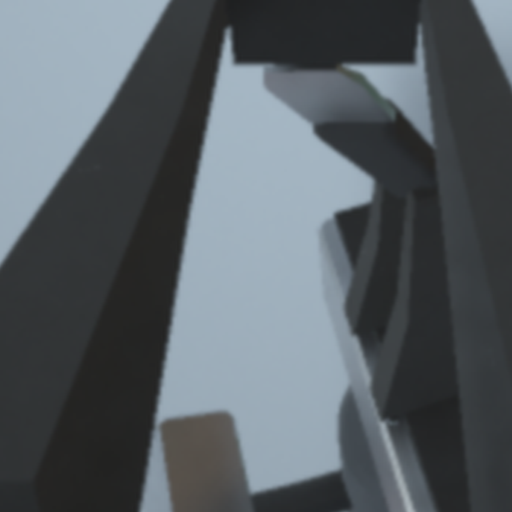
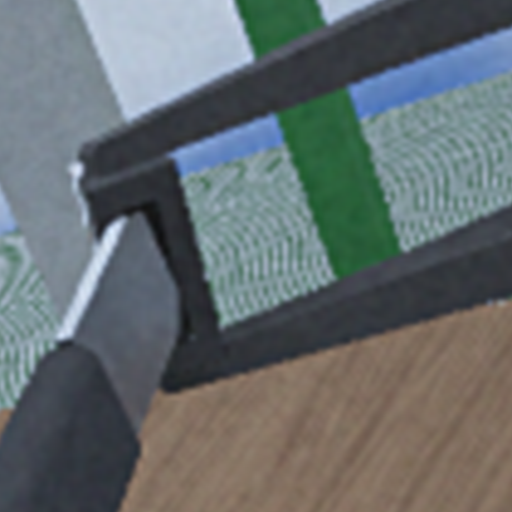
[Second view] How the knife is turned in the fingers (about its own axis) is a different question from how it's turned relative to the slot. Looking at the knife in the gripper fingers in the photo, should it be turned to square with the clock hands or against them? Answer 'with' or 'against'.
with
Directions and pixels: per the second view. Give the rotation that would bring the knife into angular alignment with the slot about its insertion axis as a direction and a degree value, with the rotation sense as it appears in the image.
clockwise 6 deg
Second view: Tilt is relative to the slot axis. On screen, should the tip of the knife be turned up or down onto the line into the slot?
down
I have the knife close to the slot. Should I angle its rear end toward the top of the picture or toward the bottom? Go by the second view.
Top
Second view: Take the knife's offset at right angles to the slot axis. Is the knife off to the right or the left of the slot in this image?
The left
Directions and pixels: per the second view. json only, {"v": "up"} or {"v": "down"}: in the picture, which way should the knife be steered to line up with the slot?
{"v": "down"}
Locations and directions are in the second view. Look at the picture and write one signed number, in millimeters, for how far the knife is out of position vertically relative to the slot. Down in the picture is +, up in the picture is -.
-5 mm
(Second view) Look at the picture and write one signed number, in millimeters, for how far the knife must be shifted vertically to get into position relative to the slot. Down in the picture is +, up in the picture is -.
+5 mm
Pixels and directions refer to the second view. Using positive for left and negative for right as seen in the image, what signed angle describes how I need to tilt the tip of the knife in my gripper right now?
18°
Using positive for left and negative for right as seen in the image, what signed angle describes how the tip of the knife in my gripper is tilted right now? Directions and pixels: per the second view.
-18°
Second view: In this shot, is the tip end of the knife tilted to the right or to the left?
It's tilted to the right.
